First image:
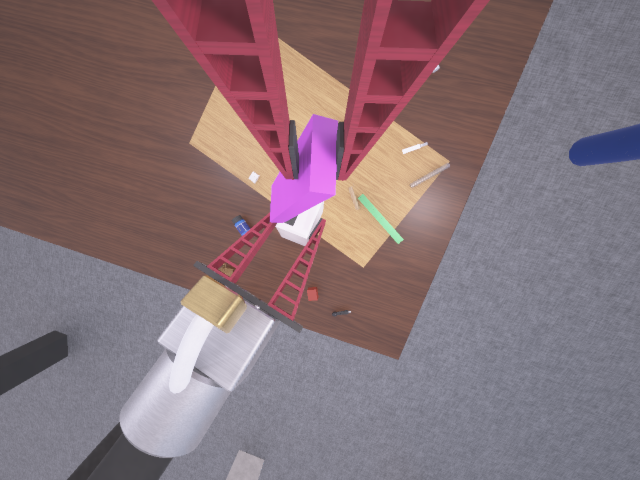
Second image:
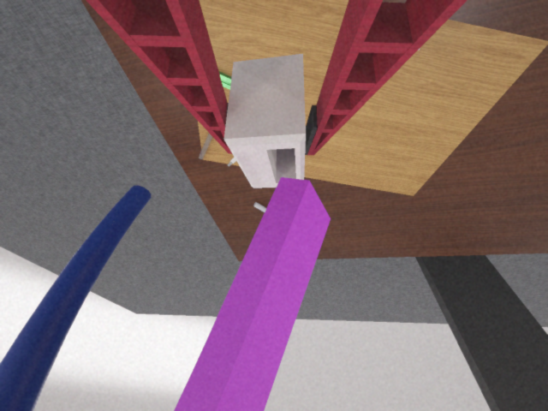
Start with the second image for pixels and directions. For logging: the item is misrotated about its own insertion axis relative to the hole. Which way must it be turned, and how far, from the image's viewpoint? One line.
clockwise 21 degrees
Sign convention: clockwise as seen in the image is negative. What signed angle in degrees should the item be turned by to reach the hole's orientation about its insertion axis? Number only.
-21
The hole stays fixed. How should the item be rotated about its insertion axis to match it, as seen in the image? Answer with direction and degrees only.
clockwise 21 degrees
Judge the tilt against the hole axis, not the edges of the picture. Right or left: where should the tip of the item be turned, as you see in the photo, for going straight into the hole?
left
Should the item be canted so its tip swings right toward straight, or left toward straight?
Left
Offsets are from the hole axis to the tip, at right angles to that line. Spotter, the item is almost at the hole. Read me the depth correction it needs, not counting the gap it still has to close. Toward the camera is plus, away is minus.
-9 mm
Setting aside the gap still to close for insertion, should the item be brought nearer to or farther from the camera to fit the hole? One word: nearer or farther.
farther
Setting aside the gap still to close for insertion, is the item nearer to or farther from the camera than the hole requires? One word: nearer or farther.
nearer
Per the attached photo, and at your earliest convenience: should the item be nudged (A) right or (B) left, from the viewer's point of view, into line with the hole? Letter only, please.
B
